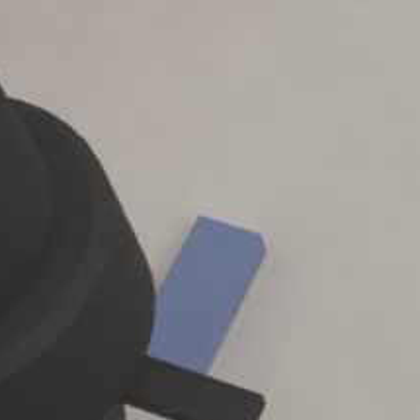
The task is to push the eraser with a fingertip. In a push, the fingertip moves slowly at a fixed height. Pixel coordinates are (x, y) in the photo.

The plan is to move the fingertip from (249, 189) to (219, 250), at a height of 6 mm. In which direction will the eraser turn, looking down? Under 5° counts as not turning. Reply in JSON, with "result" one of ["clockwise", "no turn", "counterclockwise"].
{"result": "no turn"}
